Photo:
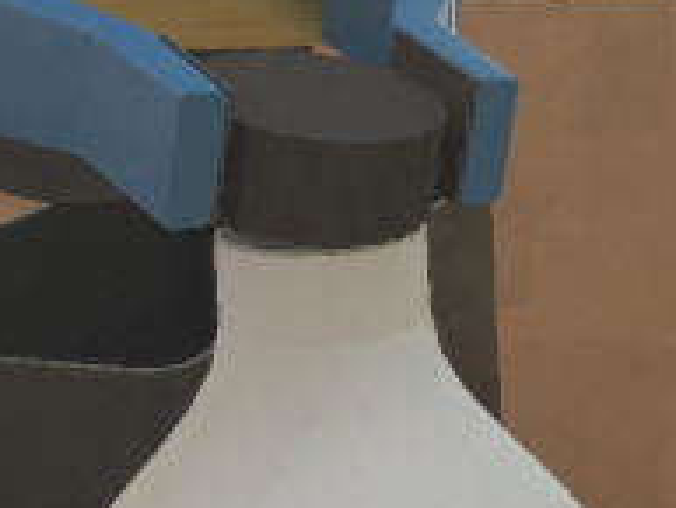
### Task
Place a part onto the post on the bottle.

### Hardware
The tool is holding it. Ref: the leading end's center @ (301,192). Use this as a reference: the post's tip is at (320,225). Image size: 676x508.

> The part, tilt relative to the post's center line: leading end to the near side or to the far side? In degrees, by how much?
Far side, 9°
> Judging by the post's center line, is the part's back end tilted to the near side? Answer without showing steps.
Yes
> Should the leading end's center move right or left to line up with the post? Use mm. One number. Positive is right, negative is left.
2.0
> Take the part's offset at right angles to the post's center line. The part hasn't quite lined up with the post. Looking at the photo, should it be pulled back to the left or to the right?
It should be pulled back to the right.
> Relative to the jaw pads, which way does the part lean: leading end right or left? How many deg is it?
0°
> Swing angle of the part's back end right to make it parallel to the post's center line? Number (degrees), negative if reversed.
-10
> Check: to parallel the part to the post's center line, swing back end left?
Yes
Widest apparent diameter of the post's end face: 202 px
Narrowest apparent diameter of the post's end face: 49 px
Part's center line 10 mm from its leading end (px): (312,111)
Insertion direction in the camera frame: [0.04, 1.00, 0.07]
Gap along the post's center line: 3.8 mm
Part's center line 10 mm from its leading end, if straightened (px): (296,107)
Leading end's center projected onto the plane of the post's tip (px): (302,224)
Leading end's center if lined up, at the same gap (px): (318,193)
